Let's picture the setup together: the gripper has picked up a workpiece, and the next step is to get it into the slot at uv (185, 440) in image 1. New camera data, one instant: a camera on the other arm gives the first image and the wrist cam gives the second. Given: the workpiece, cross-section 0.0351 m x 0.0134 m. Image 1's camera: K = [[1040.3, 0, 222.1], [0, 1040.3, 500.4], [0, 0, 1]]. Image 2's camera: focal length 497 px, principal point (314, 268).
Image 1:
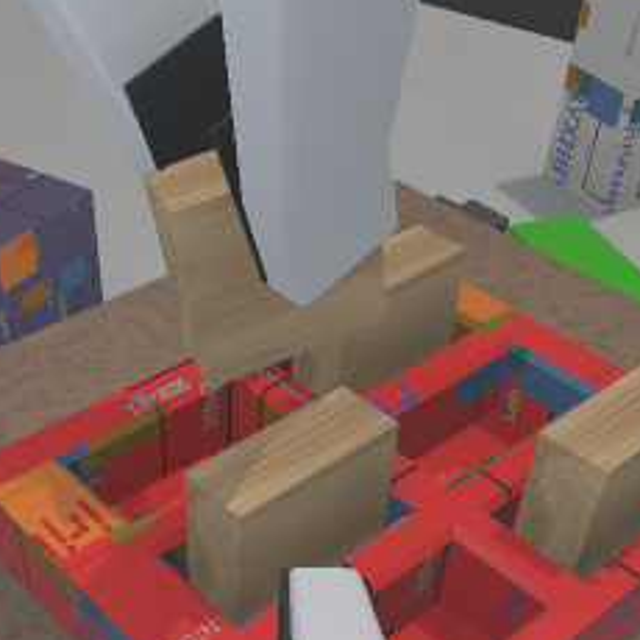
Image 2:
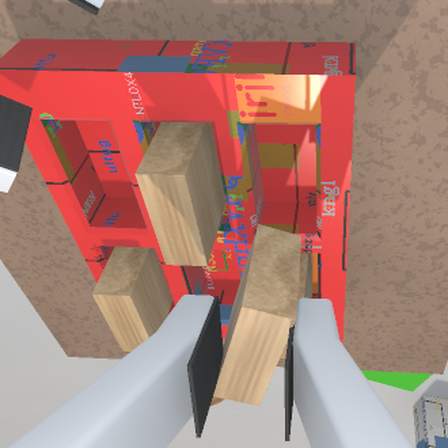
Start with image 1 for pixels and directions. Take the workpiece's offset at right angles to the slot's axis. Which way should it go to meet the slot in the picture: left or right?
Left

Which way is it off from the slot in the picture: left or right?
Right

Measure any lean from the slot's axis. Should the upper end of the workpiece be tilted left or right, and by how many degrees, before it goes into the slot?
Right, 9 degrees

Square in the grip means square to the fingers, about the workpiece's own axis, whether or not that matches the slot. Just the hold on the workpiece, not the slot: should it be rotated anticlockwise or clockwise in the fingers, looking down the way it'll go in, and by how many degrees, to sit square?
Anticlockwise, 18°

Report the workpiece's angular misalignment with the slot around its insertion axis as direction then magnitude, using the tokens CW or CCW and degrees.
CW 19

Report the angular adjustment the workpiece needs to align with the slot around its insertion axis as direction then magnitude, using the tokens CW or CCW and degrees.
CCW 19

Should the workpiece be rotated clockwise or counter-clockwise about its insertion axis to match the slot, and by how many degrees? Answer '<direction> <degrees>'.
counter-clockwise 19

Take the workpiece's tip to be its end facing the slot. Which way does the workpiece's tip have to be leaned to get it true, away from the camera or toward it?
Toward

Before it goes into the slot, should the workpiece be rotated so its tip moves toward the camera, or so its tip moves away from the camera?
It should be rotated so its tip moves toward the camera.

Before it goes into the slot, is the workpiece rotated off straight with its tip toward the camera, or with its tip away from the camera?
It's rotated with its tip away from the camera.

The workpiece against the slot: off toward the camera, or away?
away

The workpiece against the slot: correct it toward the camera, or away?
toward the camera
